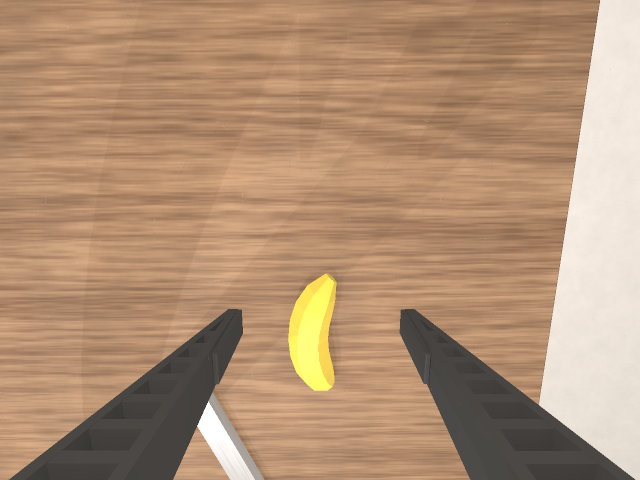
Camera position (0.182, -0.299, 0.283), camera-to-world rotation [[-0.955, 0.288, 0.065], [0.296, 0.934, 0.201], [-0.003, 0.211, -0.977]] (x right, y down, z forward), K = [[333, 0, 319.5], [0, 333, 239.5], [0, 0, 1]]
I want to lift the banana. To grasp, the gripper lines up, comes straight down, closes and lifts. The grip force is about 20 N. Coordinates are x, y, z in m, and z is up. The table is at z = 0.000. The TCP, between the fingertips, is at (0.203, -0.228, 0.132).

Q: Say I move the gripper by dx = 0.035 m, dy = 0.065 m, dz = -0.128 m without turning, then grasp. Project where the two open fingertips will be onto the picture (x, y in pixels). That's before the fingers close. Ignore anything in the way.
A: (262, 331) and (347, 331)

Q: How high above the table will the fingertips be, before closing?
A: 0.004 m

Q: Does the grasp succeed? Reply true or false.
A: true

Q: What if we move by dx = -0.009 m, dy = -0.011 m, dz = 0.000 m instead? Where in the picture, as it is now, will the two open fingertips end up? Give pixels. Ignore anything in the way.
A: (252, 296) and (412, 296)

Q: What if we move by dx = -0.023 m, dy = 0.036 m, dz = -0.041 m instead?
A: (311, 333) and (434, 333)
